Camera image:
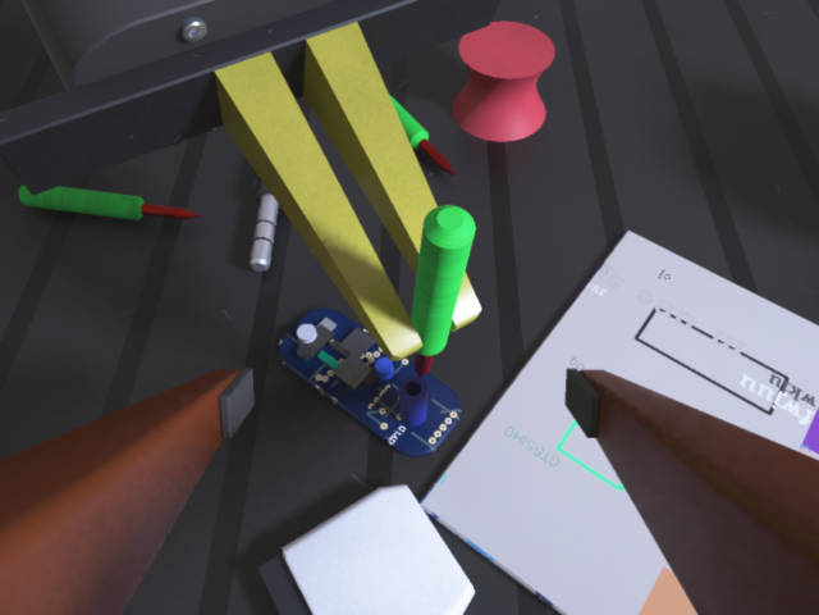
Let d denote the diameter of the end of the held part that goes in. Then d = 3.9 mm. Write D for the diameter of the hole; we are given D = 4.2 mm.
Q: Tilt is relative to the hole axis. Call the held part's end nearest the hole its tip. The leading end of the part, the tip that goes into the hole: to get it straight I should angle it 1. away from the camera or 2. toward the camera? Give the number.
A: 2

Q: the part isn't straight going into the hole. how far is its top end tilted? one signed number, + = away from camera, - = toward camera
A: -7°

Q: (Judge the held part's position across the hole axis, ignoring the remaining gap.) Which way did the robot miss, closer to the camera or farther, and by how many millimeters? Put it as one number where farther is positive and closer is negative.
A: -3 mm

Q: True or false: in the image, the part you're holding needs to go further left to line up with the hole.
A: True

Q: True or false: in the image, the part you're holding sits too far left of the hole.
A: False

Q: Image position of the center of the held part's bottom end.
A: [420, 376]

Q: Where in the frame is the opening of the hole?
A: [413, 388]

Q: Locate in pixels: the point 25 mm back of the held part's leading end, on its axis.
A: [428, 332]

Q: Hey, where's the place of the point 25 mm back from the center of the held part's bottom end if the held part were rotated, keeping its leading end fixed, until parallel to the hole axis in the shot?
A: [420, 319]

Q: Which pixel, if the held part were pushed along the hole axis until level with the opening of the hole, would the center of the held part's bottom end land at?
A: [420, 397]
